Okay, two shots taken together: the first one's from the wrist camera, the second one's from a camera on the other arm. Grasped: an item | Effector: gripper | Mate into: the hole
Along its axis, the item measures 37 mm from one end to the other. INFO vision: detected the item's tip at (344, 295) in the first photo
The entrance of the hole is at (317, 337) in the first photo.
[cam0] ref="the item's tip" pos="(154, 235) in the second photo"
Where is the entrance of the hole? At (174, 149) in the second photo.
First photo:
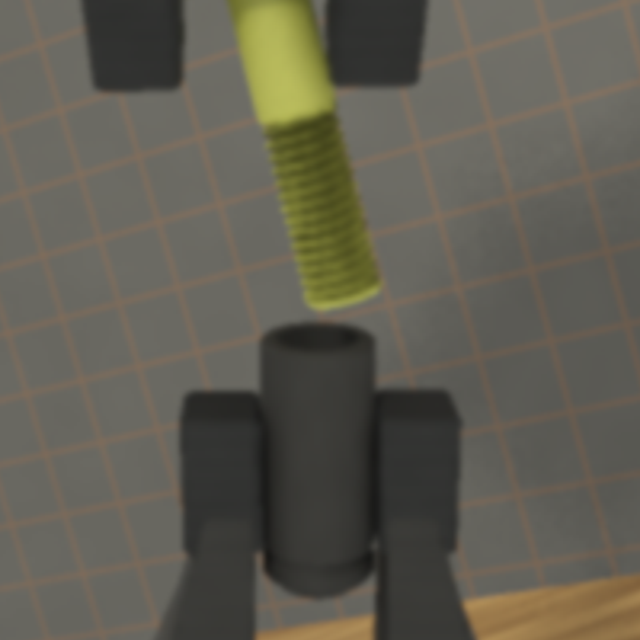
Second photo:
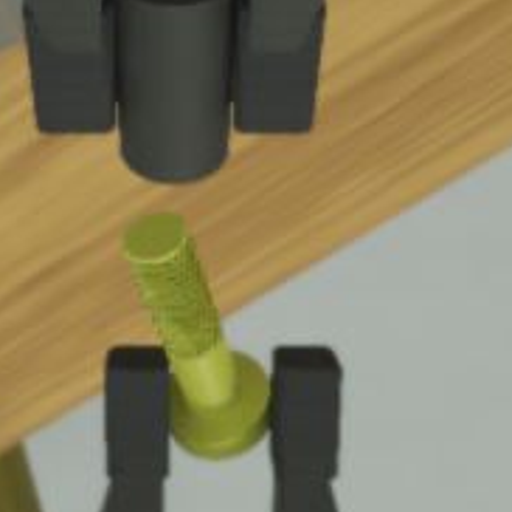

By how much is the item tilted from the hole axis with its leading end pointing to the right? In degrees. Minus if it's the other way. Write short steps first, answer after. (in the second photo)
Leading end at (154, 235)
30 mm back along its center line: (211, 386)
If it were straight, that would be at (157, 391)
The difference has a component of 54.2 px to the right
At about 7.46 px/mm, that's 54.2 / 7.46 = 7.3 mm
Its rear end leans asin(7.3 / 30) = 14° that way, so its leading end points to the left
Final answer: -14

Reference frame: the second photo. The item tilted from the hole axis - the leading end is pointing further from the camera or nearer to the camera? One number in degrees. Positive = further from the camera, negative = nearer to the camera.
0

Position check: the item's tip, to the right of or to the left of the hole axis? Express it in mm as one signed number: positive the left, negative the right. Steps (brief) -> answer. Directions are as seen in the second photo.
Leading end at (154, 235), hole at (174, 149)
Gap along the axis ≈ 6.6 mm
Pushed straight in, it lands at (153, 192)
Its miss has a component of 21.6 px to the left
Scale that way ≈ 8.96 px/mm
Offset = 21.6 / 8.96 = 2.4 mm
Final answer: 2.4

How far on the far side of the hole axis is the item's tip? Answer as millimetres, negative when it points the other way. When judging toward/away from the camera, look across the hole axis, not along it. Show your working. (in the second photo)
The second photo: leading end at (154, 235), hole at (174, 149)
The first photo: leading end at (344, 295), hole at (317, 337)
Let g be the gap along the axis, d the offset away from the second photo's camera, and s the offset to the right in the second photo
s ≈ -2.4 mm
In the second photo it looks 9.6 mm out along the axis: 0.75 g - 0.67 d - 0.01 s = 9.6
In the first photo it looks 4.2 mm out along the axis: 0.95 g + 0.3 d - 0.01 s = 4.2
Solving: g = 6.6 mm, d = -6.9 mm
Final answer: -6.9
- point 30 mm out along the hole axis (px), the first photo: (317, 50)
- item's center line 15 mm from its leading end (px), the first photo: (307, 149)
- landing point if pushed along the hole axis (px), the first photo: (344, 358)
